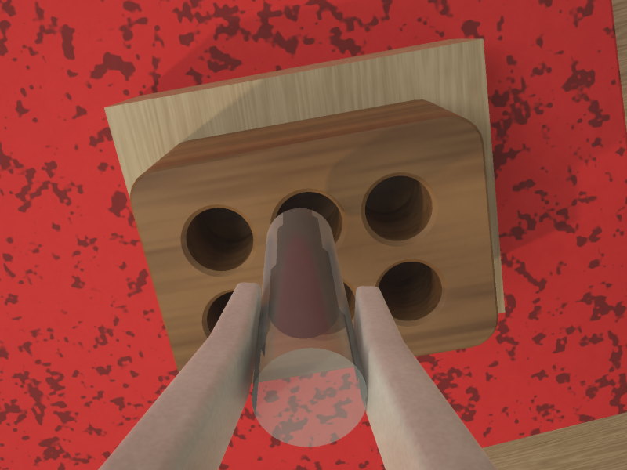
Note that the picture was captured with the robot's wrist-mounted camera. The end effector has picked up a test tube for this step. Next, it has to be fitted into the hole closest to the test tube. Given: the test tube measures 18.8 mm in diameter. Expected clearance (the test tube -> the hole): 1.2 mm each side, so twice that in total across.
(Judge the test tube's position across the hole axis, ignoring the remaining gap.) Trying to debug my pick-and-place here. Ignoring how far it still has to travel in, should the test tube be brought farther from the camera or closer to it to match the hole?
Farther
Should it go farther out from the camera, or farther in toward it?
Farther out from the camera, 1.4 mm.
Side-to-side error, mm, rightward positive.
-2.8 mm
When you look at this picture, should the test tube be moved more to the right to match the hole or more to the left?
right
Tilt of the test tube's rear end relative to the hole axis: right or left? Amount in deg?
1° right
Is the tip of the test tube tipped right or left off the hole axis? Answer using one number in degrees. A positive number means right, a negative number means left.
-1
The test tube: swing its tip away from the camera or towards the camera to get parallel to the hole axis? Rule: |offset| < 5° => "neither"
neither
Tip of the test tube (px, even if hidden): x=299, y=238
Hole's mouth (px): x=308, y=225
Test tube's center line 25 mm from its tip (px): x=301, y=272
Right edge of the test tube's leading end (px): x=329, y=238
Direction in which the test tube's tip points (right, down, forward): [-0.05, -0.34, 0.94]
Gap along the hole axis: 17.0 mm
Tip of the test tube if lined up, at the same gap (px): x=309, y=243
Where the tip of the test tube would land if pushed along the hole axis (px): x=300, y=221
